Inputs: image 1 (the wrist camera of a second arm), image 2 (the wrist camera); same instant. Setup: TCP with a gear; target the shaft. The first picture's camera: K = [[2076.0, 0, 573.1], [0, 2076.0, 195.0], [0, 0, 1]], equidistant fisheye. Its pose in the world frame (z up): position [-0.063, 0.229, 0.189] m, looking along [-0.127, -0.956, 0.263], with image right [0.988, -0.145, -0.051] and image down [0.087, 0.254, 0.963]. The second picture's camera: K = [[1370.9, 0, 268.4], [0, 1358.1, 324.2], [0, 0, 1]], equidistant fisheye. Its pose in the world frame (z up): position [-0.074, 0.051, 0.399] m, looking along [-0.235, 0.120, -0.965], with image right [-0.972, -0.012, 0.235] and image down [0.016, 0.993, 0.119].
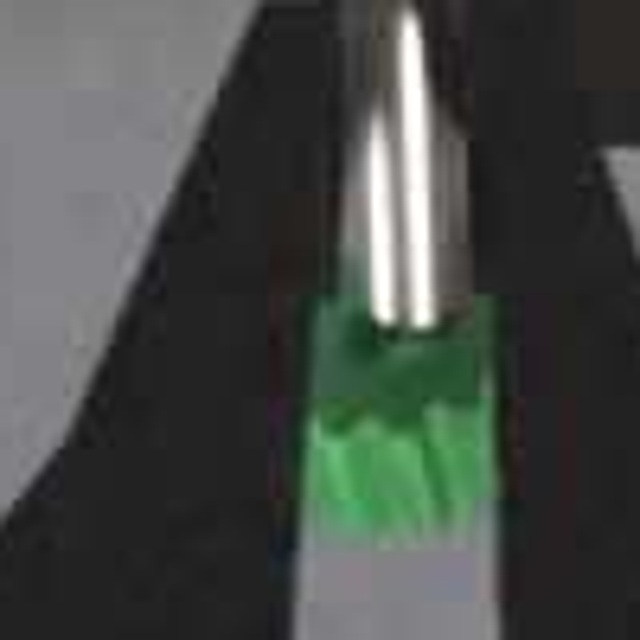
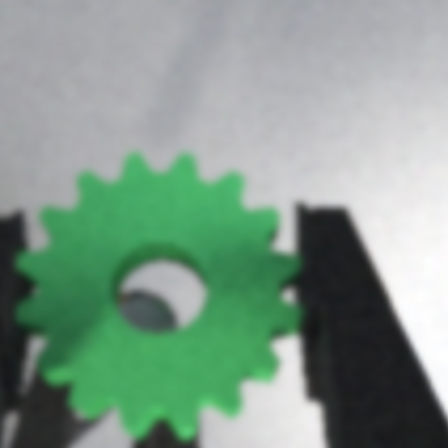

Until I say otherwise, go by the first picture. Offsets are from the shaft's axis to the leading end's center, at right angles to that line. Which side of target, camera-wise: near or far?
Far.
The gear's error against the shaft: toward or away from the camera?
Away
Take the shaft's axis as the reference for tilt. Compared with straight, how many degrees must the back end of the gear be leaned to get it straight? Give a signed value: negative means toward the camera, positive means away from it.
+3°
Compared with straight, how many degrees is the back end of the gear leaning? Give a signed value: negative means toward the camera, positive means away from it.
-3°
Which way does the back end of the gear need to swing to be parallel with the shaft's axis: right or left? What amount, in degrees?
Left, 11 degrees
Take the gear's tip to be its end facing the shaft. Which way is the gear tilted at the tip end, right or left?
Left
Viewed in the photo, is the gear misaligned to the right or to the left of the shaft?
Left
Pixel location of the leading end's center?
(399, 327)
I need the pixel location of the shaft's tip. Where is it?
(416, 305)
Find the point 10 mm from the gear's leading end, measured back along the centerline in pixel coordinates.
(426, 421)
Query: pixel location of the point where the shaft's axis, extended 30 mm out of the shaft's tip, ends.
(428, 577)
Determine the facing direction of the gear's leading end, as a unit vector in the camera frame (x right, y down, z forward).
[-0.19, -0.85, -0.49]
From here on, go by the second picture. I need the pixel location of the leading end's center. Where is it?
(162, 305)
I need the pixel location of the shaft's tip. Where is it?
(140, 327)
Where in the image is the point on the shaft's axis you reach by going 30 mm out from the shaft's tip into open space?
(184, 275)
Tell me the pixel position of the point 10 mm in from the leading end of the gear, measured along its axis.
(158, 288)
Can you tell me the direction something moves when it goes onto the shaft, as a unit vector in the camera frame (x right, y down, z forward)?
[-0.23, 0.17, 0.96]
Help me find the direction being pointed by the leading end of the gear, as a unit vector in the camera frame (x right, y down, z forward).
[-0.03, 0.16, 0.99]
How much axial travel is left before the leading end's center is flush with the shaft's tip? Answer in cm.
0.37 cm
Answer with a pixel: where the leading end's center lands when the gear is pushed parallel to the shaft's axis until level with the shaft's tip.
(157, 311)
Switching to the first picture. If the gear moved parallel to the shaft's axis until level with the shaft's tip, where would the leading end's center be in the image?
(397, 290)
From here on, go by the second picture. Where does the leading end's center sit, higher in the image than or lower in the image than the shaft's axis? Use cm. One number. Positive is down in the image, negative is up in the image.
-0.20
